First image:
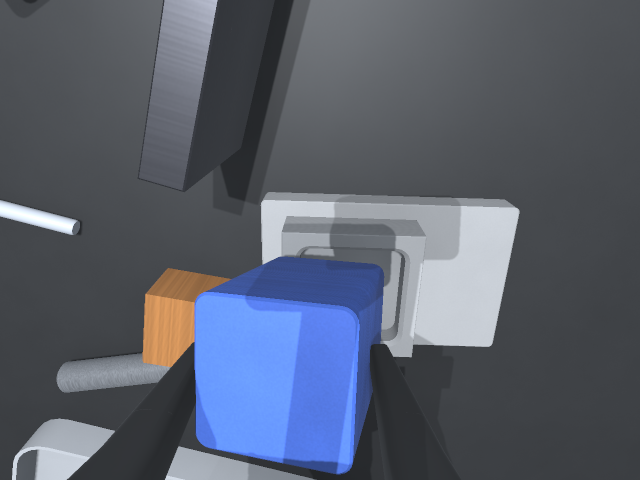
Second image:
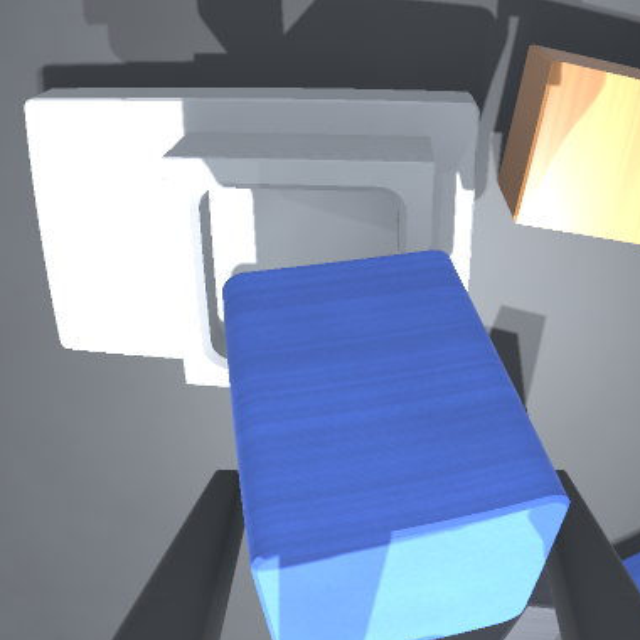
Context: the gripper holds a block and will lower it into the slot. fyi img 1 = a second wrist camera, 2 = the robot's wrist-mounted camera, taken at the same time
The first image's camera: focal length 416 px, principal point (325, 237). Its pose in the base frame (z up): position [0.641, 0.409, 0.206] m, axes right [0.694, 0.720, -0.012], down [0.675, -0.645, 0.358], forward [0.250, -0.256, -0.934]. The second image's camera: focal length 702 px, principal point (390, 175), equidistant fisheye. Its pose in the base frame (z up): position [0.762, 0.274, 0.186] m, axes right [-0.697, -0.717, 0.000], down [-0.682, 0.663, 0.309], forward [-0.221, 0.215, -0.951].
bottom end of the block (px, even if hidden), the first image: (325, 315)
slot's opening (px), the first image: (350, 298)
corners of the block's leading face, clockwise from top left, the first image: (274, 257), (382, 266), (376, 375), (272, 359)
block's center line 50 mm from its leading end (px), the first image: (287, 362)
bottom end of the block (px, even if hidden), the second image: (340, 343)
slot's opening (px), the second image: (298, 285)
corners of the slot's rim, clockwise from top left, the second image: (195, 189), (399, 194), (394, 370), (211, 362)
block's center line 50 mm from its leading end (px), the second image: (391, 530)
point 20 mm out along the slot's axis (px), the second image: (287, 324)
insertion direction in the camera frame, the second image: [0.00, -0.31, 0.95]
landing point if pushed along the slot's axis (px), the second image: (345, 299)
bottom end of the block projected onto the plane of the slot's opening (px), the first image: (325, 291)
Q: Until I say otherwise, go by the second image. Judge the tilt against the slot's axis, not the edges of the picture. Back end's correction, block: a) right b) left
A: b
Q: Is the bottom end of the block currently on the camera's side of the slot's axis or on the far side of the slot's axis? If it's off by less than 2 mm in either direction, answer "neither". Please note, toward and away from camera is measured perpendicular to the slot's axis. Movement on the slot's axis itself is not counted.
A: neither
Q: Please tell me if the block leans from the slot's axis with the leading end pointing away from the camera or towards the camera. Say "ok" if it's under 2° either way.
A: towards
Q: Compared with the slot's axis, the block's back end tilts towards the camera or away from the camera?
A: away
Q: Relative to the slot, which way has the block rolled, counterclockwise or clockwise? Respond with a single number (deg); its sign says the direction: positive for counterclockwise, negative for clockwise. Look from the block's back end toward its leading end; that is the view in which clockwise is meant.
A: +1
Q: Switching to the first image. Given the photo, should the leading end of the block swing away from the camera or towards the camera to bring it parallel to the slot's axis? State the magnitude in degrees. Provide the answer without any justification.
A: towards, 14°
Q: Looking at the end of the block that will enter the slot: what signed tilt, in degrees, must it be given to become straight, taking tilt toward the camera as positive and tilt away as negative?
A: 14°
